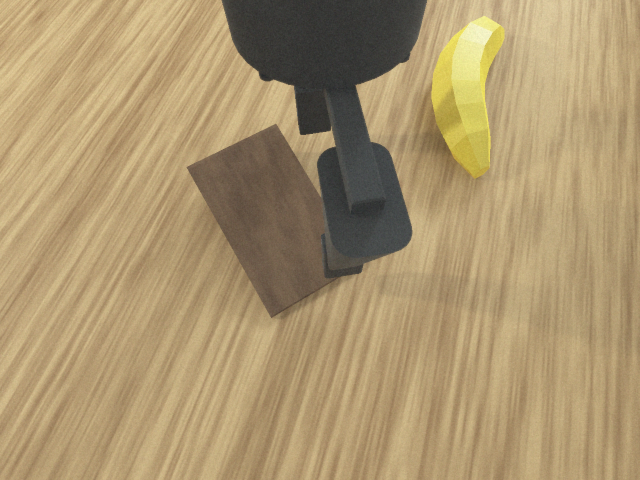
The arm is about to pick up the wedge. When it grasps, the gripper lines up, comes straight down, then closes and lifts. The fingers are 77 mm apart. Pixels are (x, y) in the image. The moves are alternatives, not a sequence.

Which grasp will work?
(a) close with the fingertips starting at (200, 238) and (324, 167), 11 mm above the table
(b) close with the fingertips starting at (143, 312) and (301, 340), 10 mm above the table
(a)

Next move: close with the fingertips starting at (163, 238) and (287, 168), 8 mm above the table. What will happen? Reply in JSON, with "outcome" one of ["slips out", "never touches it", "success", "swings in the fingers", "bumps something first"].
{"outcome": "bumps something first"}

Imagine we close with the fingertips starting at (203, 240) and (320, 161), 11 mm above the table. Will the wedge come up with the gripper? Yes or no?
Yes
